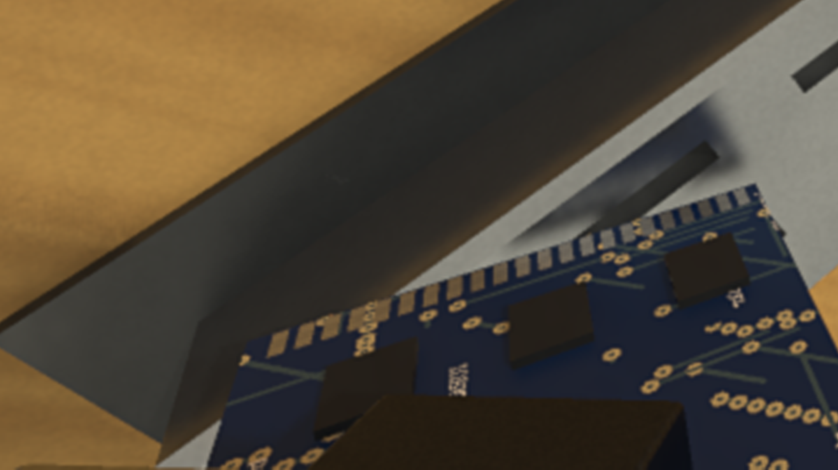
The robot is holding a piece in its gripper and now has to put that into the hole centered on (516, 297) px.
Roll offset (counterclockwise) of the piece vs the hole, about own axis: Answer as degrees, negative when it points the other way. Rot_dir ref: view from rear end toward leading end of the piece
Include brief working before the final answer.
Across its leading end, its midline runs from [255, 345] to [752, 189]
Matched to the hole, that would run from [309, 424] to [721, 116]
So it's rolled about 26° clockwise
Answer: -26

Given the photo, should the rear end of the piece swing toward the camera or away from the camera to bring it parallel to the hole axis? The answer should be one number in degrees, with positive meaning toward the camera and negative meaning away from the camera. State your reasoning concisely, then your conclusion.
If it were straight, the piece would be seen about 34° from end-on
It's seen about 31° from end-on
Its rear end leans 34 - 31 = 3° toward the camera, so its leading end points away from the camera
Answer: -3

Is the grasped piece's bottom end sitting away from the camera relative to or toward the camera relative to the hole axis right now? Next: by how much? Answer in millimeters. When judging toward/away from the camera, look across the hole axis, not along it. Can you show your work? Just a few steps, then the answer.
Leading end at [531, 258], hole at [516, 297]
Gap along the axis ≈ 2.2 mm
Pushed straight in, it lands at [529, 246]
Its miss has a component of 45.0 px toward the camera
Scale that way ≈ 7.93 px/mm
Offset = 45.0 / 7.93 = 5.7 mm
Answer: toward, 5.7 mm
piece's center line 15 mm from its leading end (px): [537, 344]
